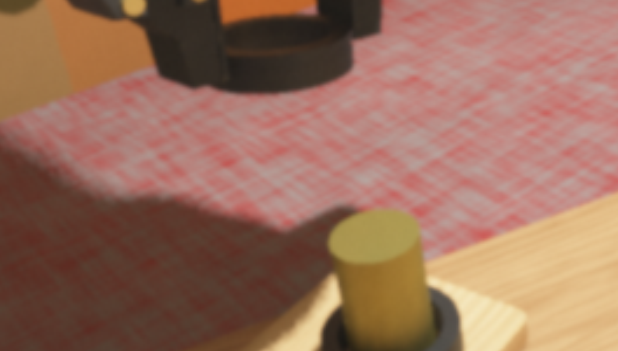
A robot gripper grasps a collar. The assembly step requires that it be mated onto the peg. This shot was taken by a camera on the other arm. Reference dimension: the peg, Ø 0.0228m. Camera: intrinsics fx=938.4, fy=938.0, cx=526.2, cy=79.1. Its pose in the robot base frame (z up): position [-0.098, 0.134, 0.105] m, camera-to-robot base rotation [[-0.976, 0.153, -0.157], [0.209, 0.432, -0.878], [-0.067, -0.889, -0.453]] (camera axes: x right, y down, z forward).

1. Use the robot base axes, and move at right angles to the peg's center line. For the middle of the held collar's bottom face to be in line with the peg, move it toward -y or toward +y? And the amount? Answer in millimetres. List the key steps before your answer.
Move to the right ≈ 15.5 mm, along [-1.00, -0.07, 0.00]
Move away from the viewer ≈ -25.6 mm, along [0.07, -1.00, 0.00]
y: 15.5 × -0.07 + -25.6 × -1.0 = 24.5 mm
Final answer: 24.5 mm +y
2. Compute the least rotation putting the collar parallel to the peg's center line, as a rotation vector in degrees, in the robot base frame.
[-7, 4, 0]
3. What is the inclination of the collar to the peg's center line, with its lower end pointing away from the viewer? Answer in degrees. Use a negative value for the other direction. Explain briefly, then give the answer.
If it were straight, the collar would be seen about 66° from end-on
It's seen about 72° from end-on
Its top leans 72 - 66 = 6° away from the viewer, so its lower end points toward the viewer
Final answer: -6
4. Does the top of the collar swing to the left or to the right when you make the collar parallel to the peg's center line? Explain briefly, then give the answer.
Lower end at (279, 69)
10 mm back along its center line: (274, 31)
If it were straight, that would be at (271, 33)
The difference has a component of 3.6 px to the right
At about 4.14 px/mm, that's 3.6 / 4.14 = 0.9 mm
Its top leans asin(0.9 / 10) = 5° that way, so its lower end points to the left
Final answer: left
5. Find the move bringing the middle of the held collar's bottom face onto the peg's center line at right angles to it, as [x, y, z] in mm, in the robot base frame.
[-17.3, 24.4, 0.0]
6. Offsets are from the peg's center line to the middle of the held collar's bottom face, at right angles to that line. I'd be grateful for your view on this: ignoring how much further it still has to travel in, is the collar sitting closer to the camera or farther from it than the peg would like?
farther
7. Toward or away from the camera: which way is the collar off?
Away from the camera
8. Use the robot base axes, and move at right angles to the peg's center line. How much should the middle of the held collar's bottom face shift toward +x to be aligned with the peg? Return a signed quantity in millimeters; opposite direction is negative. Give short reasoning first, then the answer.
Move to the right ≈ 15.5 mm, along [-1.00, -0.07, 0.00]
Move away from the viewer ≈ -25.6 mm, along [0.07, -1.00, 0.00]
x: 15.5 × -1.0 + -25.6 × 0.07 = -17.3 mm
Final answer: -17.3
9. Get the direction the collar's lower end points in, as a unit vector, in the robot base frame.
[0.08, 0.12, -0.99]
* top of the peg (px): (374, 235)
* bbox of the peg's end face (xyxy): [329, 208, 419, 263]
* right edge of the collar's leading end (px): (353, 62)
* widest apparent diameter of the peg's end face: 92 px
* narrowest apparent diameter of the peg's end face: 52 px
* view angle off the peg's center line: 55 degrees
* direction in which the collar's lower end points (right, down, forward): [0.02, 0.94, 0.33]
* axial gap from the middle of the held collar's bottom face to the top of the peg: 37.9 mm
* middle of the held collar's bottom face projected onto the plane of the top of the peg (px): (305, 194)
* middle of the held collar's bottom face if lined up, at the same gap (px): (351, 102)
